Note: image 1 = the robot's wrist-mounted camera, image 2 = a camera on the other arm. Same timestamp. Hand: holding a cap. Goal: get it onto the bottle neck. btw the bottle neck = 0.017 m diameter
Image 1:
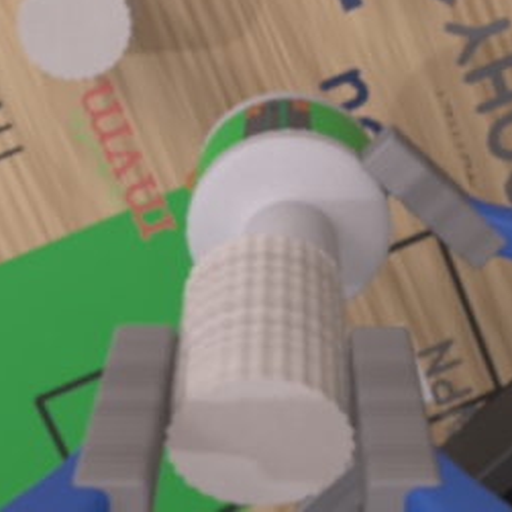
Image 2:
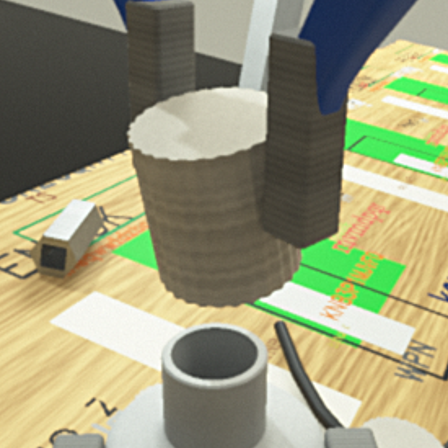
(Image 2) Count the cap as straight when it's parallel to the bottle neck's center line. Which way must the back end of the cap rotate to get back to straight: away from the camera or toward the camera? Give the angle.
Away from the camera, 7°
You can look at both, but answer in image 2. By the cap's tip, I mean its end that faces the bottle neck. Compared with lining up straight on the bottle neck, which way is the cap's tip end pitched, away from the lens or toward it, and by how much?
Away from the lens, 7°
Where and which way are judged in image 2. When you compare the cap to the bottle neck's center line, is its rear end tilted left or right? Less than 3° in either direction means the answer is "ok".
Left
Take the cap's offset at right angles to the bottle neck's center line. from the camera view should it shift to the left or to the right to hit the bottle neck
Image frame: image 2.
to the left
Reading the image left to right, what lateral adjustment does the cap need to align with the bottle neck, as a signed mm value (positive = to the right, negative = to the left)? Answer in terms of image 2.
-3 mm
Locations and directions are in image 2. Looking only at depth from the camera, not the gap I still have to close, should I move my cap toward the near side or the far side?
Toward the near side.
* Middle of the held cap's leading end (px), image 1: x=265, y=295
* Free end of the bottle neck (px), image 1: x=290, y=289
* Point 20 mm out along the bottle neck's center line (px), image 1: x=291, y=370
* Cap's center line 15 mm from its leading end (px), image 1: x=262, y=378
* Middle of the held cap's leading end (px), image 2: x=230, y=261
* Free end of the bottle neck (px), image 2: x=214, y=352
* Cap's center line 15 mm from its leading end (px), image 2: x=217, y=181
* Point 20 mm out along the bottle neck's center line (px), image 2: x=213, y=240
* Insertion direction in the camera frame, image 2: [-0.01, 0.92, 0.39]
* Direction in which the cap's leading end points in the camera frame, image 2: [0.13, 0.86, 0.50]
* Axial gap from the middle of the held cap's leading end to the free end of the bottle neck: 12 mm
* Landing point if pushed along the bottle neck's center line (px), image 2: x=230, y=325
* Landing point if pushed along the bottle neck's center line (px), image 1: x=266, y=251
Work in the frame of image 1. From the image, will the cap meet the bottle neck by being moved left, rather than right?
No
